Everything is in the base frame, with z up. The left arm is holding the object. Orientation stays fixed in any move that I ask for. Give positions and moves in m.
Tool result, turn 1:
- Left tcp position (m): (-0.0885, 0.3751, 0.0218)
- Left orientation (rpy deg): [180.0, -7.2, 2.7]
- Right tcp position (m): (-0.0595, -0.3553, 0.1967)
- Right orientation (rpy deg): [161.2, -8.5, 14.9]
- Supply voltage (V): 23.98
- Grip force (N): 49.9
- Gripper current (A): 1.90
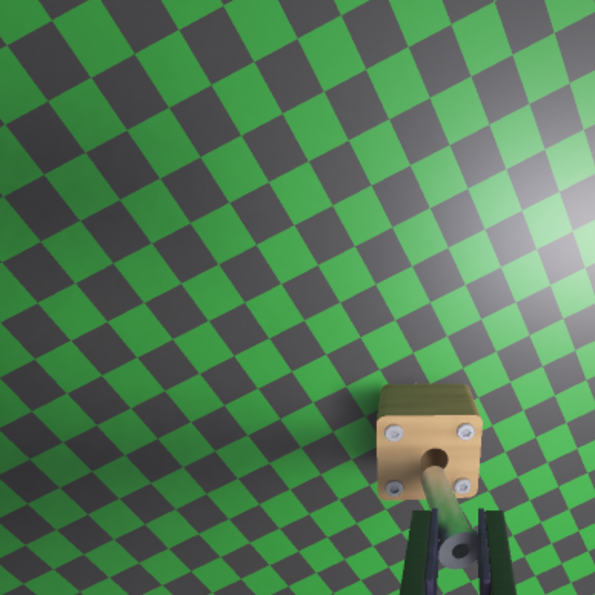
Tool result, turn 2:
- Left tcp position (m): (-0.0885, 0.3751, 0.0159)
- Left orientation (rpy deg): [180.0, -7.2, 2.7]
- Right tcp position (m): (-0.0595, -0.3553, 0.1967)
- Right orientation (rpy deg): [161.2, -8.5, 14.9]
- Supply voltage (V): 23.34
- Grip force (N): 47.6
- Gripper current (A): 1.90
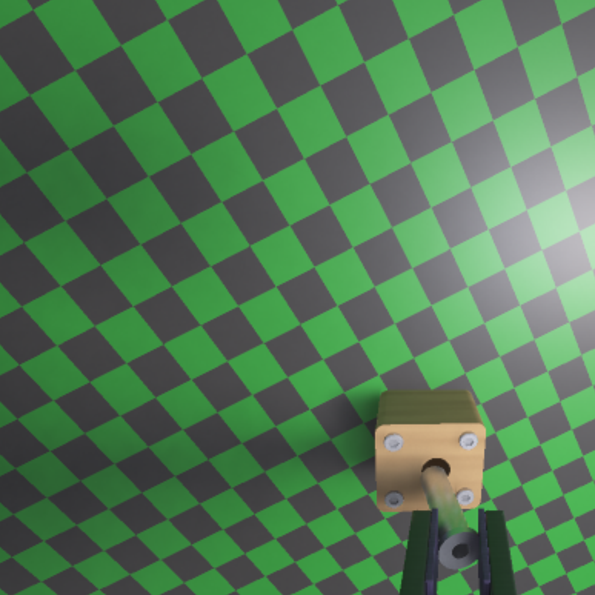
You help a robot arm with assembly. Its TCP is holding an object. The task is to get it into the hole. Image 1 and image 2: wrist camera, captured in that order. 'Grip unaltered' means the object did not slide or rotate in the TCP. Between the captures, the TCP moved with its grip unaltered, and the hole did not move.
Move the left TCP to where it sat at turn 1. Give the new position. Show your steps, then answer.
Now at (-0.0885, 0.3751, 0.0159)
Move by (0.0000, 0.0000, 0.0059)
x: -0.0885 + 0.0000 = -0.0885
y: 0.3751 + 0.0000 = 0.3751
z: 0.0159 + 0.0059 = 0.0218
=> (-0.0885, 0.3751, 0.0218)
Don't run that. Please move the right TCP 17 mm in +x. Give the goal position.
(-0.0425, -0.3553, 0.1967)
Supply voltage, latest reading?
23.34 V
